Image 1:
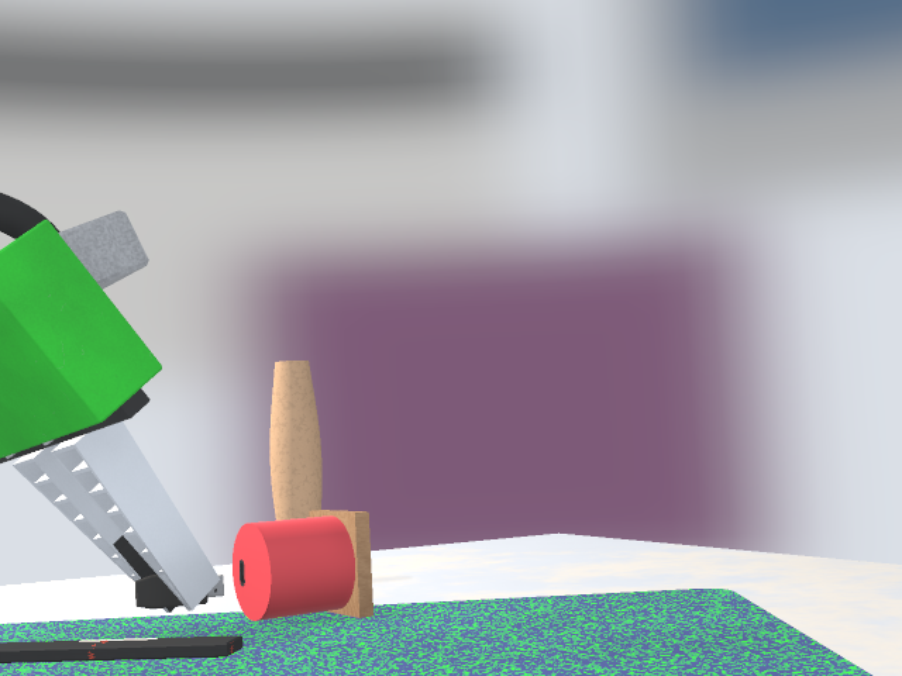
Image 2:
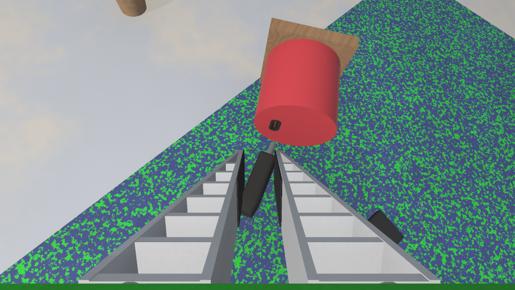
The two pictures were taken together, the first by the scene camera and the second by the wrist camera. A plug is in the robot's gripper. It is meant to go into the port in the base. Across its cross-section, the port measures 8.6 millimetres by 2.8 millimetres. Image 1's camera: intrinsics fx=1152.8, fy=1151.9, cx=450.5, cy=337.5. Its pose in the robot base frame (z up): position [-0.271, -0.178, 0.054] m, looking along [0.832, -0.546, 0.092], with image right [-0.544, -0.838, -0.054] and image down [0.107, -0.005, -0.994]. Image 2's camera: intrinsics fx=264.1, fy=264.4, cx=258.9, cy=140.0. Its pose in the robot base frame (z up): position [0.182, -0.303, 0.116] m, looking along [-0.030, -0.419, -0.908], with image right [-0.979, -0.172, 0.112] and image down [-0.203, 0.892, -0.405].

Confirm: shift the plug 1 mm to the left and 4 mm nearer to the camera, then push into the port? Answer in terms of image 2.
Not yet. Swing the plug's rear end 11.4° to the right, pivoting on its leading end. Twist it 6.4° clockwise, as seen from its rear end. Then make that move, and push it straight in.
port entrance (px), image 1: (242,573)
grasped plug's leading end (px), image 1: (223,585)
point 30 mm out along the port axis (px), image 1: (170,581)
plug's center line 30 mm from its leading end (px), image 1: (146,592)
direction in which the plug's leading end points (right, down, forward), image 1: [0.93, -0.02, 0.37]
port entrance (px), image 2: (274,125)
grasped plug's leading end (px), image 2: (273,145)
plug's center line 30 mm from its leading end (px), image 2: (248,205)
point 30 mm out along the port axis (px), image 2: (264,187)
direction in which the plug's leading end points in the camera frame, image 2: [0.36, -0.83, 0.42]
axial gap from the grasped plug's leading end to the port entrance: 9 mm
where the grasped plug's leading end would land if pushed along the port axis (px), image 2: (275,129)
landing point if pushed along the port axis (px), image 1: (243,582)
